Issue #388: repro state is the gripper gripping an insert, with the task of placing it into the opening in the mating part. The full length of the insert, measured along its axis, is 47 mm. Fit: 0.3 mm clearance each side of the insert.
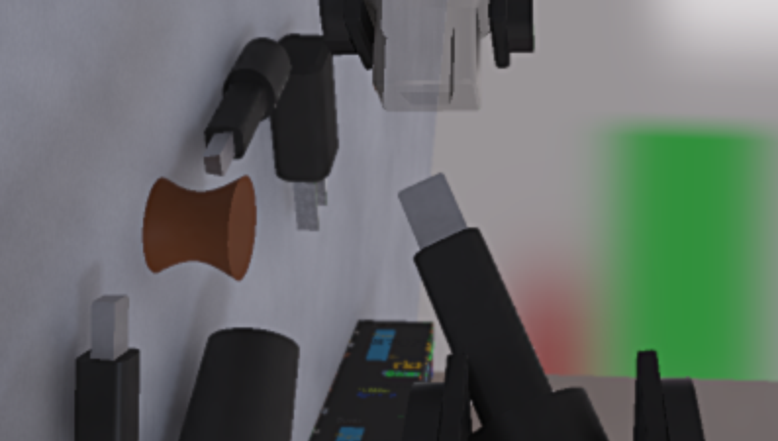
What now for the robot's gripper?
Tilt the insert's back end 22 degrees left and 14 degrees away from the camera, pivoting on its tip. Twist it 5 degrees clockwise, as seen from its back end. Shift the insert 2 mm away from the camera. Then push it straight in.

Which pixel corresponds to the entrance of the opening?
(428, 98)

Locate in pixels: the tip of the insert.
(423, 187)

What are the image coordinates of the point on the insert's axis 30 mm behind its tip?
(522, 419)

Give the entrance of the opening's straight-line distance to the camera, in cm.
13.5 cm

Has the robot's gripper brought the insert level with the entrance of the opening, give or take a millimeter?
No

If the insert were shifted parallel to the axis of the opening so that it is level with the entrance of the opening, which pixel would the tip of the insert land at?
(425, 91)

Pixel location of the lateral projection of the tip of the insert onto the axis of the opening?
(425, 192)

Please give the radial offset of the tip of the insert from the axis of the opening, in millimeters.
2 mm
